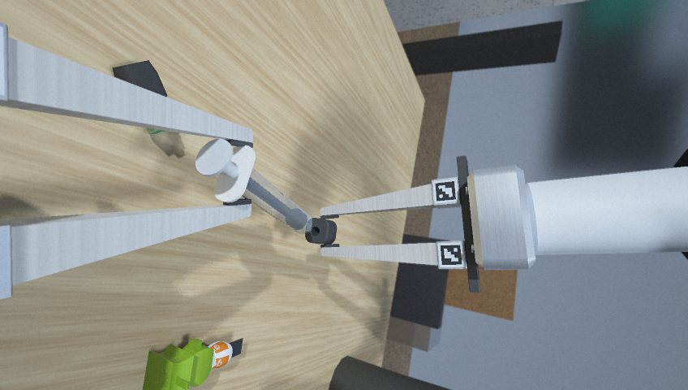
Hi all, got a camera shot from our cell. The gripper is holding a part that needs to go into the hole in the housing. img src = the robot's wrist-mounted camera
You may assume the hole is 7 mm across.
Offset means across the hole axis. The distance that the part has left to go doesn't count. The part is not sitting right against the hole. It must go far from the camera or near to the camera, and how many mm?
Far from the camera, by 2.8 mm.

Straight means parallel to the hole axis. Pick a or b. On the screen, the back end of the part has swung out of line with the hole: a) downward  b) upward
b

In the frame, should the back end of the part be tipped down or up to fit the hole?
down

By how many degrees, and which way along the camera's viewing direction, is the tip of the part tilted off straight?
3° away from the camera

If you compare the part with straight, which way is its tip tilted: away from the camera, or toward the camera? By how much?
Away from the camera, 3 degrees

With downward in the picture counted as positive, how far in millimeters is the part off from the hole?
-1.2 mm

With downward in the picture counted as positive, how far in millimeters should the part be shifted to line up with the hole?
+1.2 mm
